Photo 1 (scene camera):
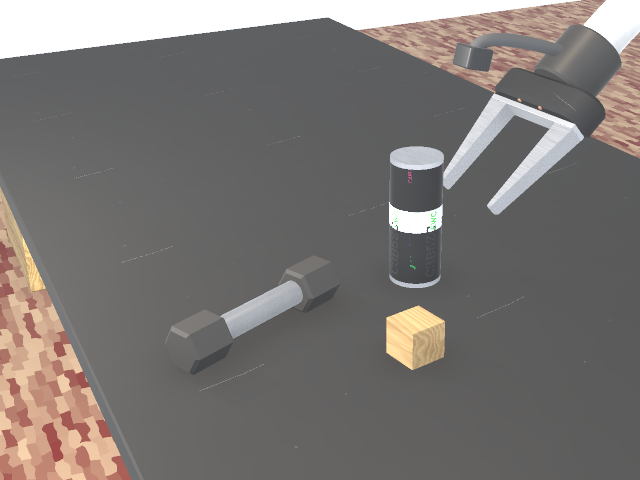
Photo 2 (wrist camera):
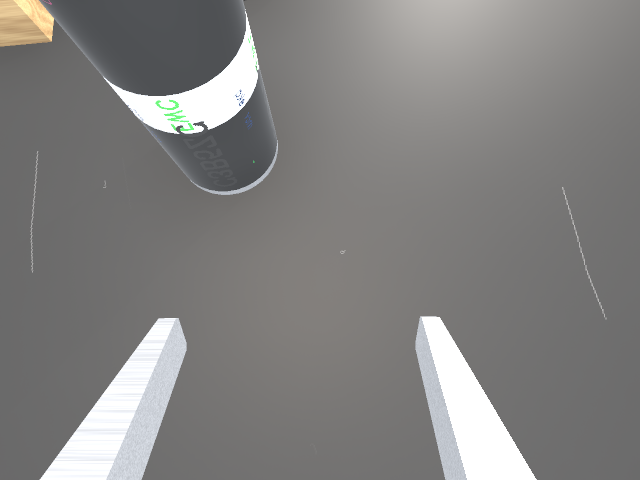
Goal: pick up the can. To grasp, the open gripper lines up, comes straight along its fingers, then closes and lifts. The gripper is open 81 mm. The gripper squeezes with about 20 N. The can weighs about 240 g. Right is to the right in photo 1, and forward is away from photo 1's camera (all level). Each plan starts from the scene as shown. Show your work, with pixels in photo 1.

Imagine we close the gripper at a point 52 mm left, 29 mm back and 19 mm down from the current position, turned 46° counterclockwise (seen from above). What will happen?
Open fingertips: (385, 222) and (459, 228)
Their height above the table: 33 mm
Way in: clear.
Between the pads: nothing. They close 34 mm short of it.
Answer: The fingers miss it, and close on air.

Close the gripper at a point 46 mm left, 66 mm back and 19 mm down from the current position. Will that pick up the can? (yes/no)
Open fingertips: (409, 226) and (453, 254)
Their height above the table: 33 mm
Way in: clear.
The fingers overlap it by 9 mm from their tips.
They only catch its edge, so the first finger pushes it aside.
Answer: no
